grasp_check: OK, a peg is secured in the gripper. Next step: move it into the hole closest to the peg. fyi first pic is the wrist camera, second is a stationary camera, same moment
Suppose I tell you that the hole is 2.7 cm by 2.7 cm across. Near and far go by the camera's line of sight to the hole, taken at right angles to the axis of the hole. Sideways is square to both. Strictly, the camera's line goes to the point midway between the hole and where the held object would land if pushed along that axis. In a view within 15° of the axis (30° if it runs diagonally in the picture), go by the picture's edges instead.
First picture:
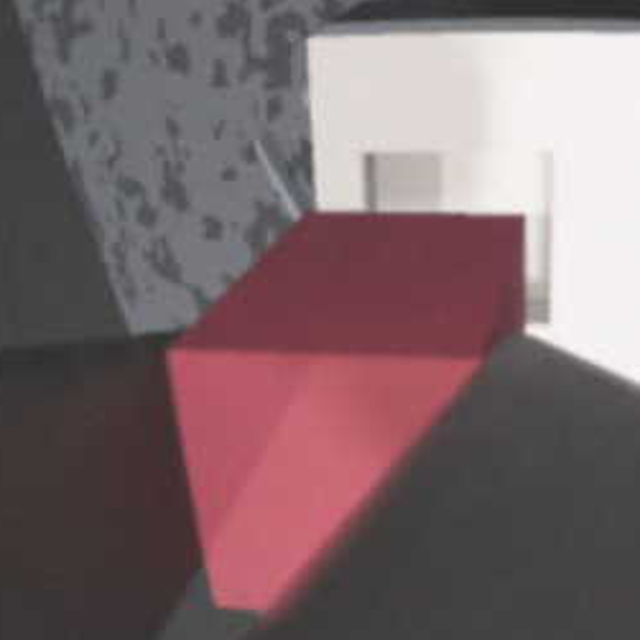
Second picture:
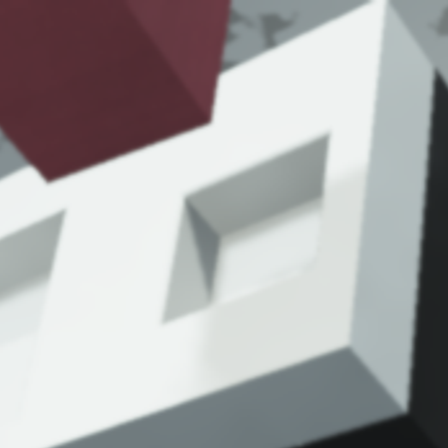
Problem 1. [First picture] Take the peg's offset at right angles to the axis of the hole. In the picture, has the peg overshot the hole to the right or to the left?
It has overshot to the left.
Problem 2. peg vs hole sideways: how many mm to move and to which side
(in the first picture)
3.2 mm, right
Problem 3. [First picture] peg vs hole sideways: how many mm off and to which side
3.2 mm, left
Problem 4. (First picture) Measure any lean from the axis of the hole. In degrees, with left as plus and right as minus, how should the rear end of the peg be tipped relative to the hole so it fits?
-5°
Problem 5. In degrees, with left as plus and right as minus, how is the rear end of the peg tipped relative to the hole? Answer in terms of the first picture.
+5°
